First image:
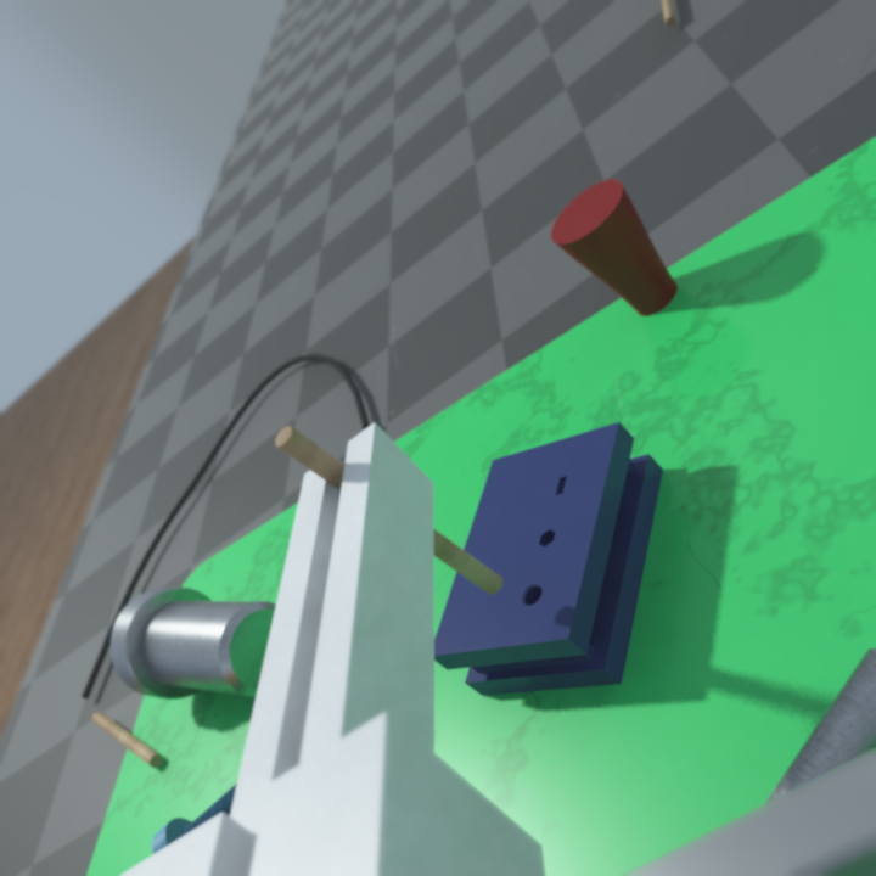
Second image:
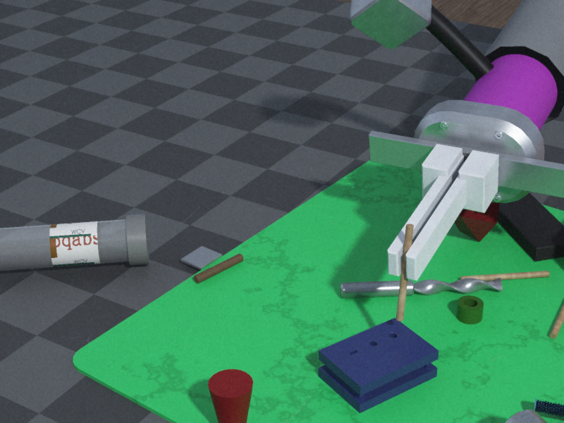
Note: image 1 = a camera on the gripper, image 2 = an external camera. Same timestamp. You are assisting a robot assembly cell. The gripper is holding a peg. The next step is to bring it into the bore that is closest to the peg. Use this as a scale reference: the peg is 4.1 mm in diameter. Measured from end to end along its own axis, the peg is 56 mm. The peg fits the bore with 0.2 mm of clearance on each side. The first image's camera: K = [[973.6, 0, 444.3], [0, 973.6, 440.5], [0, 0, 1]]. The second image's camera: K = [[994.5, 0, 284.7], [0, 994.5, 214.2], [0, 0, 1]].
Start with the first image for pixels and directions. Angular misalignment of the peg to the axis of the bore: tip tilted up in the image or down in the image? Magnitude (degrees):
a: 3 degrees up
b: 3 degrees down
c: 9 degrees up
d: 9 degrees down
a
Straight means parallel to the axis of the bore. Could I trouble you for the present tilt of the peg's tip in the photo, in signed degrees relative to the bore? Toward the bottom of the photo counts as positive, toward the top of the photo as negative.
-3°
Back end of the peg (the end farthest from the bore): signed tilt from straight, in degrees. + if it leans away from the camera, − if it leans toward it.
-7°
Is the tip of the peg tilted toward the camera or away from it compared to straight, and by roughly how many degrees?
Away from the camera, 7°
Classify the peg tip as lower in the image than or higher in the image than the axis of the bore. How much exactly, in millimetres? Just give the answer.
Lower, 3.3 mm
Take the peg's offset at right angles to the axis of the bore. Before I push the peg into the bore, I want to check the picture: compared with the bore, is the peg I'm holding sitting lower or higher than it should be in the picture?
lower
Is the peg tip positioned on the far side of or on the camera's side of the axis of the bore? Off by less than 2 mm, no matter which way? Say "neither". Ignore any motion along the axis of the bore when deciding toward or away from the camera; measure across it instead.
neither
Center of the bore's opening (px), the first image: (532, 594)
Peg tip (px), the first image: (494, 585)
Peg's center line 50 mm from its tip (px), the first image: (312, 456)
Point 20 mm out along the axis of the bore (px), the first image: (468, 540)
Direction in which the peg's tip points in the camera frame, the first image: [0.63, 0.51, 0.58]
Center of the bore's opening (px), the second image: (392, 335)
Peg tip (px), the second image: (399, 319)
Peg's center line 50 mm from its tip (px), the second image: (408, 236)
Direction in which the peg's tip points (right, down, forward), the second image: [-0.05, 0.92, 0.39]
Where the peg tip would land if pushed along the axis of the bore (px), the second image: (398, 333)
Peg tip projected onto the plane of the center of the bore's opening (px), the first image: (524, 610)
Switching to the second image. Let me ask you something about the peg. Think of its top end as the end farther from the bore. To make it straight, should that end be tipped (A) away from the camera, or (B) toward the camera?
B
